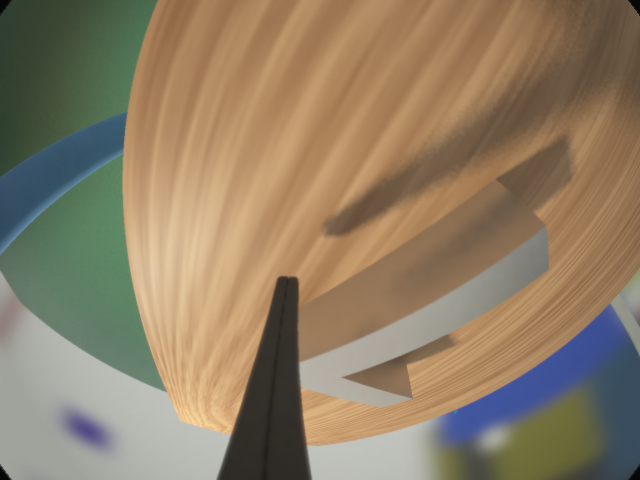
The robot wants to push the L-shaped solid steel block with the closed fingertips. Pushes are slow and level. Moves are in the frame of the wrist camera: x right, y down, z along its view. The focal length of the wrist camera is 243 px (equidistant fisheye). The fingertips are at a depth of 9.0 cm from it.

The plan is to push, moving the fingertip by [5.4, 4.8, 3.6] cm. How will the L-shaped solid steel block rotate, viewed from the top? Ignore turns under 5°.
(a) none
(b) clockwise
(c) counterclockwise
a
